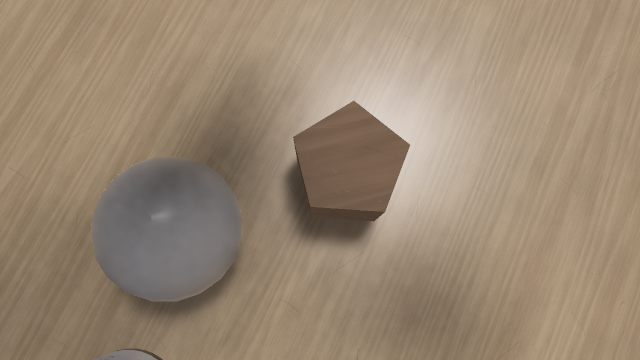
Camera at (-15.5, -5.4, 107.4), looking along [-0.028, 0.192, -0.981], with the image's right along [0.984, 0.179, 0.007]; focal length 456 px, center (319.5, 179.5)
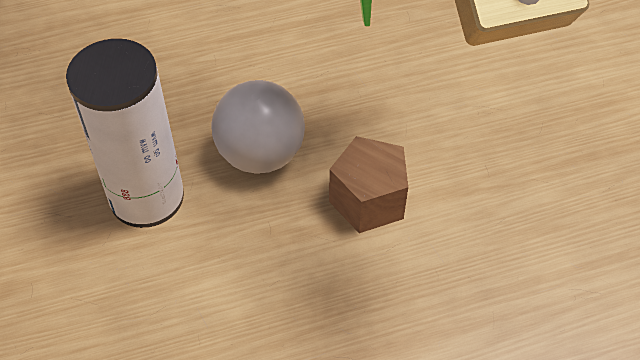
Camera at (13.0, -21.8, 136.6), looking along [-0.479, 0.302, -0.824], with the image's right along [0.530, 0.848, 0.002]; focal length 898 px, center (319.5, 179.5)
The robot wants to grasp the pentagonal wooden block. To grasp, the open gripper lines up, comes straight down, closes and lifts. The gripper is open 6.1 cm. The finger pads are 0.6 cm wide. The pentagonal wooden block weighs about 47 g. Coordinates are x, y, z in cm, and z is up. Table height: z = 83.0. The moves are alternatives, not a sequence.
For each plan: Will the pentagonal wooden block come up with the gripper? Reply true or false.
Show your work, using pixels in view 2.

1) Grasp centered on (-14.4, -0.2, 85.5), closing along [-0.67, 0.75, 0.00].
Open fingertips: (362, 221) and (384, 150)
Their height above the table: 2.5 cm
Way in: clear.
The fingers overlap it by 1.5 cm from their tips.
Width at the pads: 5.1 cm
Once gripped, the pads press on it about 20° from head-on.
Weight: about 47 g
Center of mass: (370, 184), 0.4 cm horizontally from the middle of where it's gripped
The pads can hold that.
Answer: true

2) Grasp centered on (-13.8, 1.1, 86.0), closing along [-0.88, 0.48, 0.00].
Open fingertips: (390, 142) and (400, 215)
Their height above the table: 3.0 cm
Way in: clear.
The fingers overlap it by 1.0 cm from their tips.
Width at the pads: 3.9 cm
Once gripped, the pads press on it about 20° from head-on.
Weight: about 47 g
Center of mass: (370, 184), 1.6 cm horizontally from the middle of where it's gripped
The pads can hold that.
Answer: true
